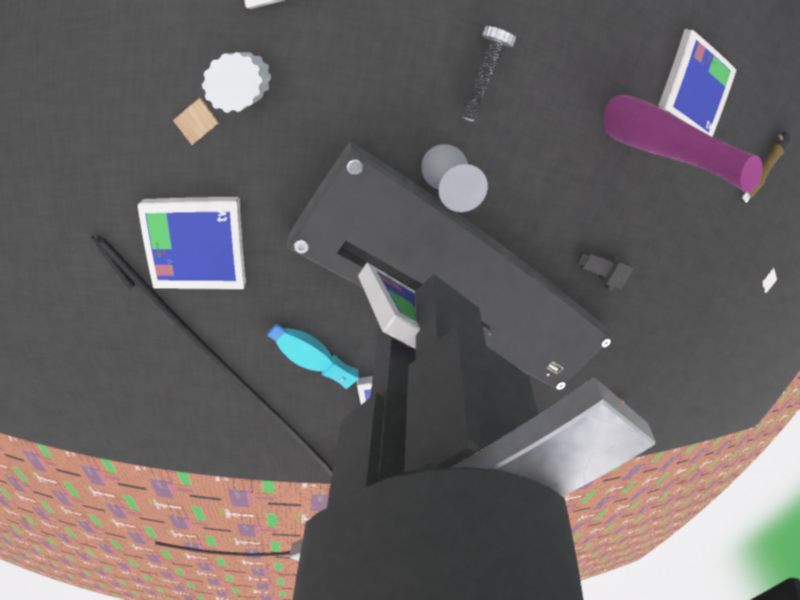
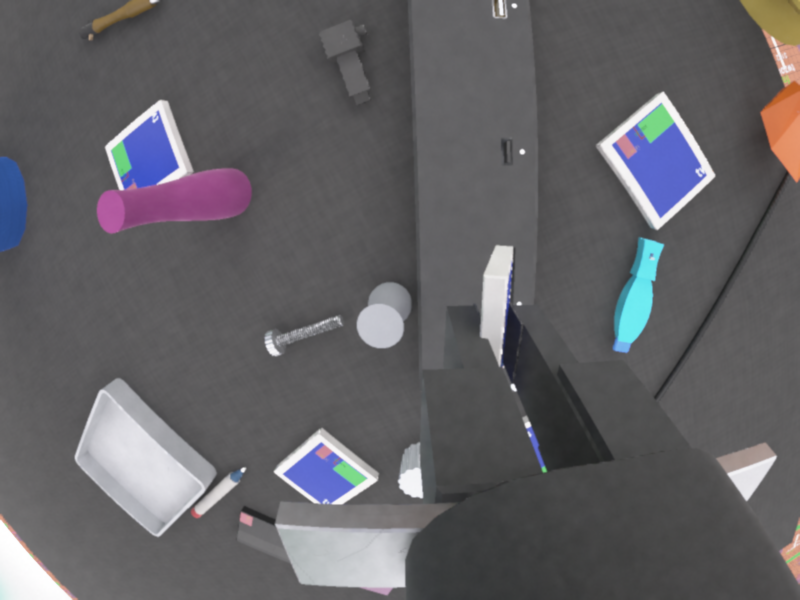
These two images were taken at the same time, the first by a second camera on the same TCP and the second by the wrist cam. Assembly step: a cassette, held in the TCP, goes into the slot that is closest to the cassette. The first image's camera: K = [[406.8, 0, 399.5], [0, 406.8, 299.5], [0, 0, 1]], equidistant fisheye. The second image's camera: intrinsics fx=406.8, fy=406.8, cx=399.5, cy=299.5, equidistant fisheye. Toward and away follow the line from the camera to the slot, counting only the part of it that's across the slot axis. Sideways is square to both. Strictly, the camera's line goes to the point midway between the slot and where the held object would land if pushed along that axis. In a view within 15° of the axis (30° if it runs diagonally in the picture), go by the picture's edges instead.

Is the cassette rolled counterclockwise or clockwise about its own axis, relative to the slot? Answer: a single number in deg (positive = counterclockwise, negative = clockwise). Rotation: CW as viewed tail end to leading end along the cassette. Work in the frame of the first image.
-1.7
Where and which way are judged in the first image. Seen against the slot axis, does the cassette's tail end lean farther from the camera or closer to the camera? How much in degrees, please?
Closer, 7.4°
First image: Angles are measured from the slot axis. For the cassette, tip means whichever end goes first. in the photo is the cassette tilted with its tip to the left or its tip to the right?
left
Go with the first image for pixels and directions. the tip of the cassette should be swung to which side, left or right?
right
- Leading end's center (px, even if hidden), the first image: (410, 297)
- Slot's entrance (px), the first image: (387, 272)
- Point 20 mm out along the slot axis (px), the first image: (392, 295)
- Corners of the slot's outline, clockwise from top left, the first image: (345, 240), (434, 290), (424, 301), (336, 253)
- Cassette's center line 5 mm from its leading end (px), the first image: (414, 302)
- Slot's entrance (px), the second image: (504, 303)
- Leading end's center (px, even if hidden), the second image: (500, 309)
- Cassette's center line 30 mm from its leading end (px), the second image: (494, 337)
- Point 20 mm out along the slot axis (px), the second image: (511, 318)
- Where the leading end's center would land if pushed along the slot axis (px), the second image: (494, 292)
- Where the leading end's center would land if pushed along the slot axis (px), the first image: (402, 269)
